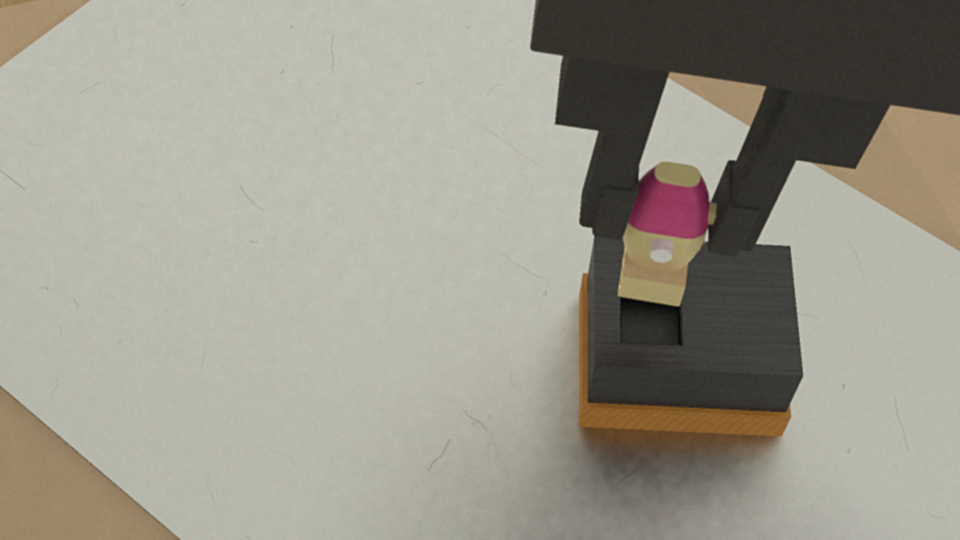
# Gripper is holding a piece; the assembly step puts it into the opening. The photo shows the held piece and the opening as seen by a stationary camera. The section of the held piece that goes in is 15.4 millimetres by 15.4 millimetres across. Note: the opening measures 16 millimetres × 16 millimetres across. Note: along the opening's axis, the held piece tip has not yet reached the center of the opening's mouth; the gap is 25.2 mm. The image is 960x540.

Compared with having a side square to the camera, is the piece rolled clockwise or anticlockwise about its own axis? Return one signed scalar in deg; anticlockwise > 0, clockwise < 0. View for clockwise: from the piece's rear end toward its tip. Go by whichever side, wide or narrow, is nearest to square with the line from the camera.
5

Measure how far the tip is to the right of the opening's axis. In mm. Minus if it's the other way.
-2.5

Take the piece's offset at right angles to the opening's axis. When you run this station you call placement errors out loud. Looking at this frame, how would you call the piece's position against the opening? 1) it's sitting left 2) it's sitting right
1

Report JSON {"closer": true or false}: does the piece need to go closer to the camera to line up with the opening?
{"closer": false}

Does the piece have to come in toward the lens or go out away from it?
out

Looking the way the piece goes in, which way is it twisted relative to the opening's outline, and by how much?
Clockwise, 8°

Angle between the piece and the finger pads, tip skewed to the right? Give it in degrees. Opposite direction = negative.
4

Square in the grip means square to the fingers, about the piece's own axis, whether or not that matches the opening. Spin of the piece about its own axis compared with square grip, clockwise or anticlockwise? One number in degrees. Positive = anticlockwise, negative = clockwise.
-4
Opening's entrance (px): [651, 317]
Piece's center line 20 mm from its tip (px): [663, 231]
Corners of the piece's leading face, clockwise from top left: [626, 248], [683, 257], [677, 306], [619, 296]
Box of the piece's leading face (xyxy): [619, 248, 683, 306]
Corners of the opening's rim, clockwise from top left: [621, 290], [680, 293], [682, 344], [622, 341]
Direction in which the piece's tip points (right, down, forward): [-0.03, 0.55, 0.83]
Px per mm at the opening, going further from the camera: 3.2
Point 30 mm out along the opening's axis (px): [667, 255]
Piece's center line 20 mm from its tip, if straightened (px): [662, 231]
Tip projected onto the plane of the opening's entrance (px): [639, 327]
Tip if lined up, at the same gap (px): [664, 266]
